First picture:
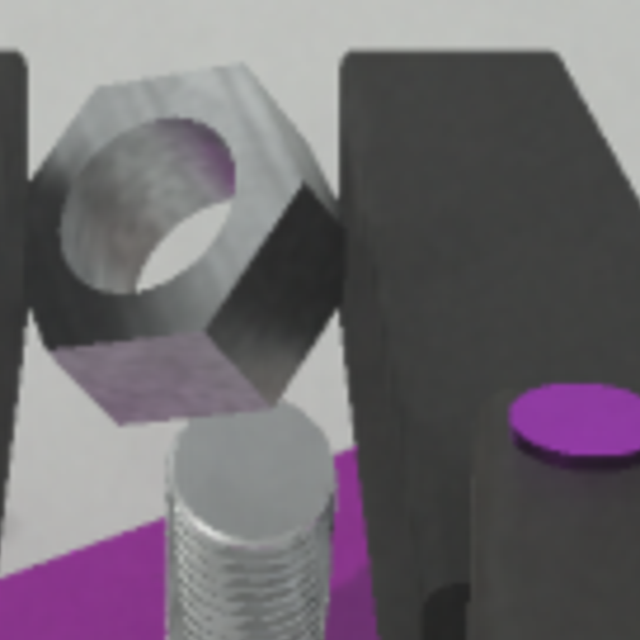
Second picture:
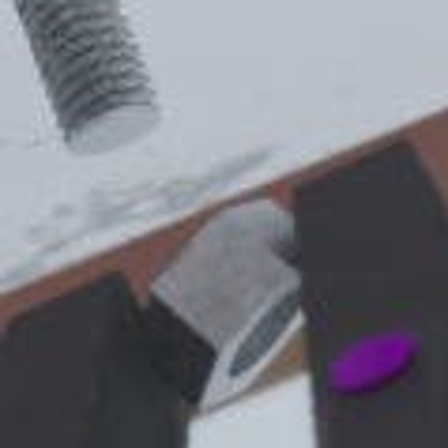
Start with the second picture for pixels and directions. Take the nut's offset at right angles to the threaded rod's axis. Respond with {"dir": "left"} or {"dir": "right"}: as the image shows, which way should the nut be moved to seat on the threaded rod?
{"dir": "left"}
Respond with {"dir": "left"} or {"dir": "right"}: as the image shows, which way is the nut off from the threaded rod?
{"dir": "right"}
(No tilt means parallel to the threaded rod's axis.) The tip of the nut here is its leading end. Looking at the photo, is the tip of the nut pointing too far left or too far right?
It's pointing too far left.
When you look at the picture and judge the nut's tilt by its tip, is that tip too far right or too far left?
The tip is too far left.
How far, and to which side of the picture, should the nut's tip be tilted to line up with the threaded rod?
26° to the right
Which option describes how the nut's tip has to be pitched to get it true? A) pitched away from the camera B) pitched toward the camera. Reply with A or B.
B
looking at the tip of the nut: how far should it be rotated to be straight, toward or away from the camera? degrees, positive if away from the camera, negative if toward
-6°
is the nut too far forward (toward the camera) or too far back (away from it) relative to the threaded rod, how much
too far back, 1.7 mm
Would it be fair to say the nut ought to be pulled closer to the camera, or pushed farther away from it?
pulled
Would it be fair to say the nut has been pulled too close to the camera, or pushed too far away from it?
pushed
